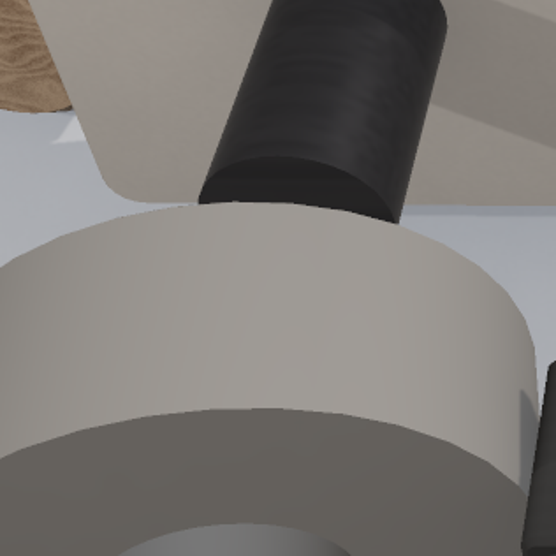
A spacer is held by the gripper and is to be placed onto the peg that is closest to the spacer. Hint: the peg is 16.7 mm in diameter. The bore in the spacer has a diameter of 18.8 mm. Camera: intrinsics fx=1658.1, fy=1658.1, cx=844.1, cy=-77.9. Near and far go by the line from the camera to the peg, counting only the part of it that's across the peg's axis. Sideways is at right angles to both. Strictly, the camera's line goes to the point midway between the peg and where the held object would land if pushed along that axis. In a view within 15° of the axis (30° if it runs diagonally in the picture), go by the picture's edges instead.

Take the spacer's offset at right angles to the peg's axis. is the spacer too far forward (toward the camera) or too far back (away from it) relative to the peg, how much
too far back, 1.3 mm

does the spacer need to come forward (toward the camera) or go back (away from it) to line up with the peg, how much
forward, 1.3 mm

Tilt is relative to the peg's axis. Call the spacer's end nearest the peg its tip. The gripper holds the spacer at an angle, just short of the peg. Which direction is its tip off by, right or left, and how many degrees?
Left, 11 degrees

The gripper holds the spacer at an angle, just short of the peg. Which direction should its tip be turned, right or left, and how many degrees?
Right, 11 degrees

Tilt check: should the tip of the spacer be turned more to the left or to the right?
right
